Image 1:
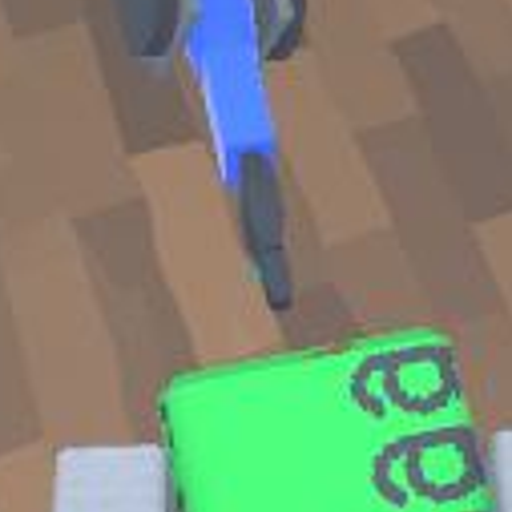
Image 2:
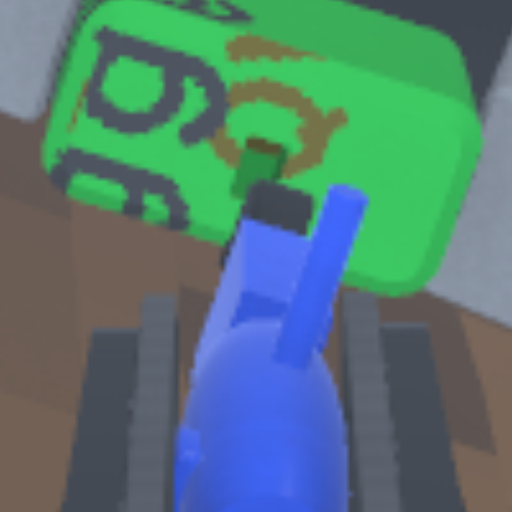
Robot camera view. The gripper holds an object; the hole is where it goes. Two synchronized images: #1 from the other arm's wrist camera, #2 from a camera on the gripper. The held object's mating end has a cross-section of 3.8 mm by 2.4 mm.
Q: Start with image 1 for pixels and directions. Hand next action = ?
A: It's lined up and straight, so slide it straight in.
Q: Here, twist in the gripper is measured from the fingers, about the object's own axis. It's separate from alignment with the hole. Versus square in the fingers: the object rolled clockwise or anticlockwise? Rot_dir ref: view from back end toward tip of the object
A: clockwise
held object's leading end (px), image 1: (282, 305)
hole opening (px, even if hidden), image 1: (298, 374)
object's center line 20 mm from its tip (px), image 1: (240, 124)
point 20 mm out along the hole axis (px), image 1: (254, 185)
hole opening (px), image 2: (259, 171)
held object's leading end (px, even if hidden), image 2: (258, 211)
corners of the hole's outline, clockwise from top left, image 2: (248, 134), (291, 147), (269, 208), (227, 195)
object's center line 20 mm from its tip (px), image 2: (260, 332)
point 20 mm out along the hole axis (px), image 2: (261, 283)
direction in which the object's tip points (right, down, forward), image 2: [0.01, -0.24, 0.97]
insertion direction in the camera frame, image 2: [0.01, -0.24, 0.97]
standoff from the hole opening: 7.1 mm
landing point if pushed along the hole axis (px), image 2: (258, 174)
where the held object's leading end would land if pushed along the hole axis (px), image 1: (298, 375)
